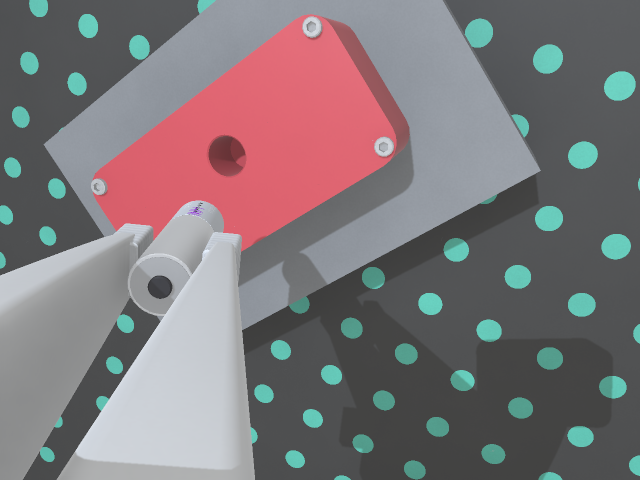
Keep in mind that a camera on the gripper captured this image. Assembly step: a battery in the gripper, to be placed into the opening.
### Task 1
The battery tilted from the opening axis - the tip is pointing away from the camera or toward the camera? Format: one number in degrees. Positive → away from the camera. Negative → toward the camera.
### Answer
16

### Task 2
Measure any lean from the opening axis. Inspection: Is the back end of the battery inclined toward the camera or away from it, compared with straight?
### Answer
The back end is inclined 16° toward the camera.

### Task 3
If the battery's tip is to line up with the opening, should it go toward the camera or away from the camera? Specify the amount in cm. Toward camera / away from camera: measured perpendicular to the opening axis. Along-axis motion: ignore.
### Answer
Away, 0.60 cm

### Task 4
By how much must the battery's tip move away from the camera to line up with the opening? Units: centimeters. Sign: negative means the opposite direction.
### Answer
0.60

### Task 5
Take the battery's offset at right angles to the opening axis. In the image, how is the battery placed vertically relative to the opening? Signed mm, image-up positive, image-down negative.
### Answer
-16.7 mm

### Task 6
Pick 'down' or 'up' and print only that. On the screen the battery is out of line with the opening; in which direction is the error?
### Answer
down

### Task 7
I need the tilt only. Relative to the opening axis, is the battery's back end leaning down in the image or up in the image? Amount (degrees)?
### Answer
Down, 7°

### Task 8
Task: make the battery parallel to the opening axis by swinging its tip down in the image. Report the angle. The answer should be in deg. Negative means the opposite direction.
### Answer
7

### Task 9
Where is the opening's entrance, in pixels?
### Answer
(226, 156)

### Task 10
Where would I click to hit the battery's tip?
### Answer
(199, 224)

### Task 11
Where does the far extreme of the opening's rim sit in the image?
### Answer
(209, 163)

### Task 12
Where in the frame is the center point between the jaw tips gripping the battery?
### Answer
(182, 253)

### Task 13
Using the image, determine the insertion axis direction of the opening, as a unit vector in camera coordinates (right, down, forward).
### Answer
[0.28, -0.27, 0.92]

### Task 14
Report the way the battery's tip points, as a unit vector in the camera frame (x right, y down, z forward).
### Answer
[-0.03, -0.29, 0.96]

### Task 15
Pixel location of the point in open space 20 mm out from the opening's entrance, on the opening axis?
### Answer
(200, 164)

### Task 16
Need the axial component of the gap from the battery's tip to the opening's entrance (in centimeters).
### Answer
4.57 cm

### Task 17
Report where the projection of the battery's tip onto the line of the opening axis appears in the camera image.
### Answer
(159, 178)

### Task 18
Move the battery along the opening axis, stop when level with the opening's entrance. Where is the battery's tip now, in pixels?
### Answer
(258, 193)
